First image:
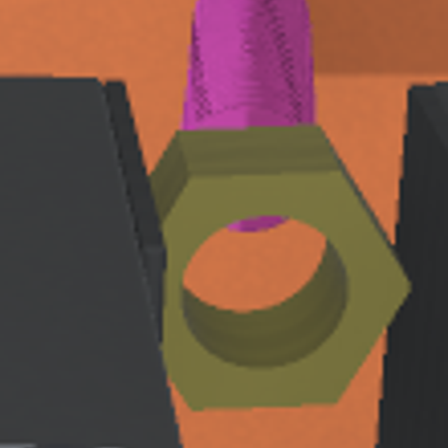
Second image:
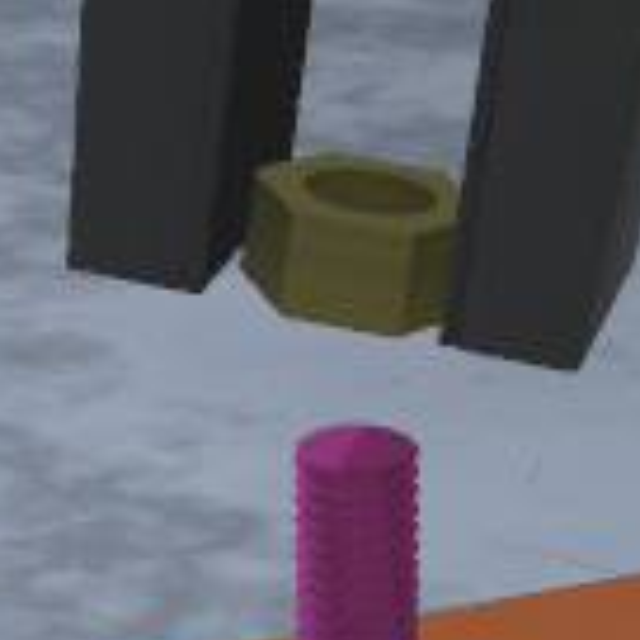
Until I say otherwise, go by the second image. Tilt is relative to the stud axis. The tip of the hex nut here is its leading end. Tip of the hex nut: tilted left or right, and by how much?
Left by 8°
